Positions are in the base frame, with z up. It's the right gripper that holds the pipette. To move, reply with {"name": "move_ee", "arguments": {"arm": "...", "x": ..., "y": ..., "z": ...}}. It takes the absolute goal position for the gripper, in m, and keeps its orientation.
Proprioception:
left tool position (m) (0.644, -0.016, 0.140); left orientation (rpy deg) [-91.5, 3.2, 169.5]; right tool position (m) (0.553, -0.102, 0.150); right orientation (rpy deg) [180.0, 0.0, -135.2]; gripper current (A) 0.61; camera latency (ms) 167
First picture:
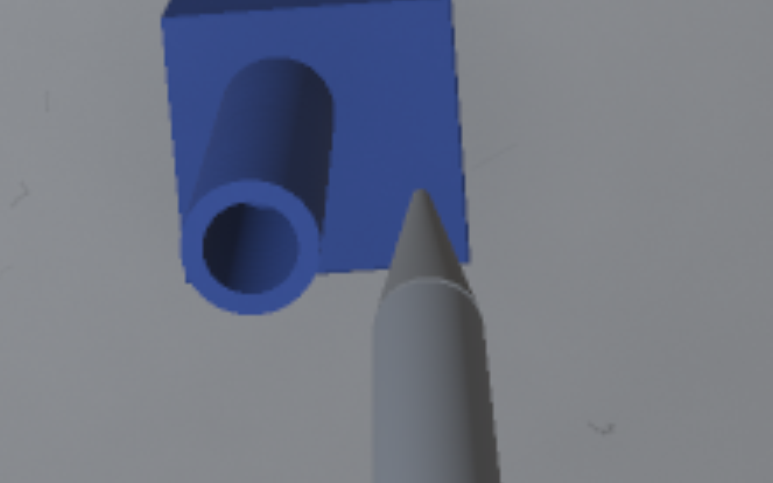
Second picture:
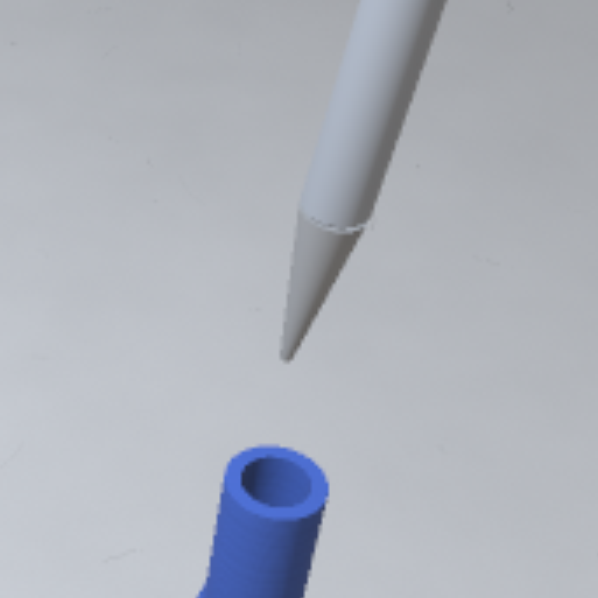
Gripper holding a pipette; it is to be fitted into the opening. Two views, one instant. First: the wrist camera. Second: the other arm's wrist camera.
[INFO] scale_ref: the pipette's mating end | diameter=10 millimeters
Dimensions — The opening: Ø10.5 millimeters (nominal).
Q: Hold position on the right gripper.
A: {"name": "move_ee", "arguments": {"arm": "right", "x": 0.553, "y": -0.102, "z": 0.150}}
